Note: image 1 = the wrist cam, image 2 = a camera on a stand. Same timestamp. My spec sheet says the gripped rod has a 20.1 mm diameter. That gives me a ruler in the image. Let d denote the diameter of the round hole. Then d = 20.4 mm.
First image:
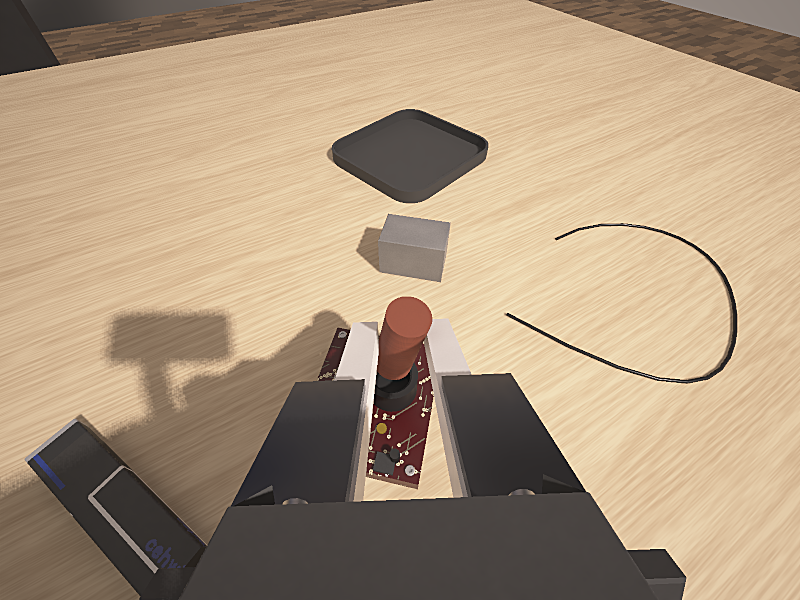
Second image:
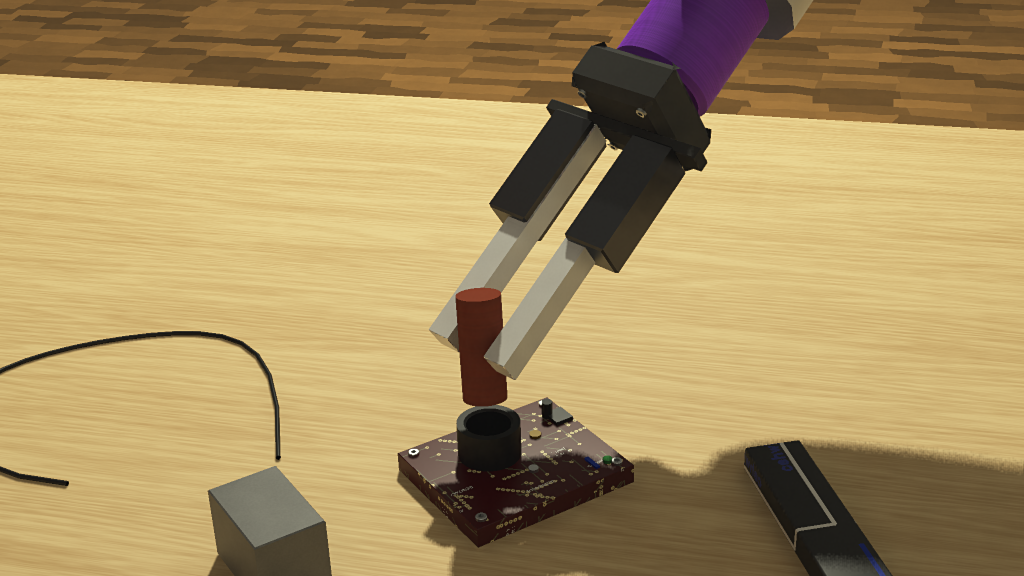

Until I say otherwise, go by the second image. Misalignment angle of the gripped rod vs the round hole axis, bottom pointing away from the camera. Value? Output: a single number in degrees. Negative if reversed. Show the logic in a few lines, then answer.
If it were straight, the gripped rod would be seen about 58° from end-on
It's seen about 69° from end-on
Its upper end leans 69 - 58 = 11° farther from the camera, so its bottom points closer to the camera
Answer: -11
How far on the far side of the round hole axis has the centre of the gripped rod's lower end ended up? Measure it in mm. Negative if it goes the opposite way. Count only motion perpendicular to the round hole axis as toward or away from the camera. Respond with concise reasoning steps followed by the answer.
The second image: bottom at [485, 398], round hole at [488, 421]
The first image: bottom at [392, 361], round hole at [391, 374]
Let g be the gap along the axis, d the offset away from the second image's camera, and s the offset to the right in the second image
s ≈ -0.9 mm
In the second image it looks 10.6 mm out along the axis: 0.84 g + 0.55 d = 10.6
In the first image it looks 6.4 mm out along the axis: 0.47 g - 0.62 d - 0.63 s = 6.4
Solving: g = 12.5 mm, d = 0.1 mm
Answer: 0.1
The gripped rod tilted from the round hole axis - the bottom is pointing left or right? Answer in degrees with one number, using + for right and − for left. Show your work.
Bottom at [485, 398]
30 mm back along its center line: [480, 334]
If it were straight, that would be at [482, 339]
The difference has a component of 1.4 px left
At about 2.28 px/mm, that's 1.4 / 2.28 = 0.6 mm
Its upper end leans asin(0.6 / 30) = 1° that way, so its bottom points right
Answer: 1
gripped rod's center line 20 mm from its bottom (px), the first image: [398, 345]
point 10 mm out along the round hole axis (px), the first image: [391, 365]
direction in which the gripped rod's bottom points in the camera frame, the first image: [-0.15, 0.54, 0.83]
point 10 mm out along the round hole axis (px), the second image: [487, 403]
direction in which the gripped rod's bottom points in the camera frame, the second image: [0.06, 0.95, 0.29]
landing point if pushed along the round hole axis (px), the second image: [486, 421]
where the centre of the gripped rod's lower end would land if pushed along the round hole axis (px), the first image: [393, 373]
